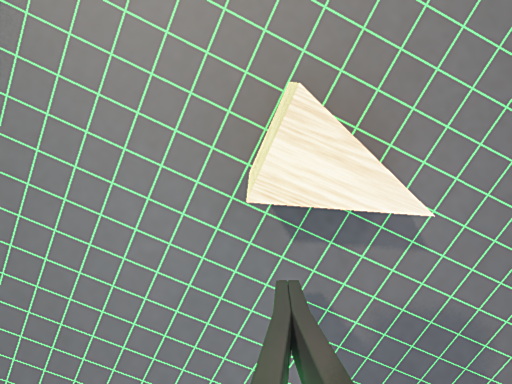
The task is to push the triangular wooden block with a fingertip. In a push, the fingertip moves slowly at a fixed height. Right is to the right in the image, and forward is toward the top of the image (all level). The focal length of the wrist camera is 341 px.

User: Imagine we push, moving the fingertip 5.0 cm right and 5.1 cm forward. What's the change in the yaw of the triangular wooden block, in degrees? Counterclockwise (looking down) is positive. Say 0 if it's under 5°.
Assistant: 23

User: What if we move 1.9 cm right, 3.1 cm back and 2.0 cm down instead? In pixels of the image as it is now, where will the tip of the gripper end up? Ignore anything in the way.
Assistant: (318, 328)

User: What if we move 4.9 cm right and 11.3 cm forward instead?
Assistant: (443, 18)
